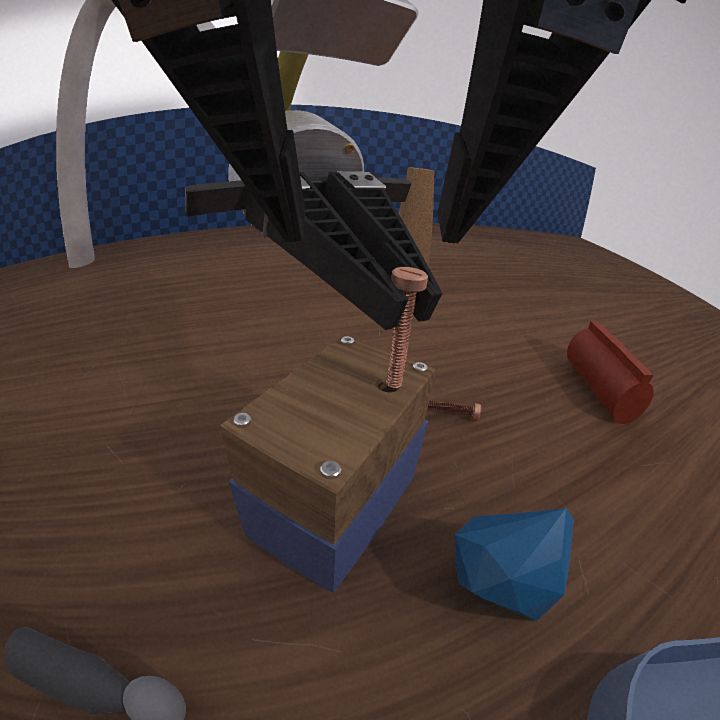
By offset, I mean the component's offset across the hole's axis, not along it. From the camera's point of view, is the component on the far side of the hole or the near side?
The near side
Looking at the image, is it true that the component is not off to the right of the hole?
No
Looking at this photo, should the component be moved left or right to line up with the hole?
It should be moved left.
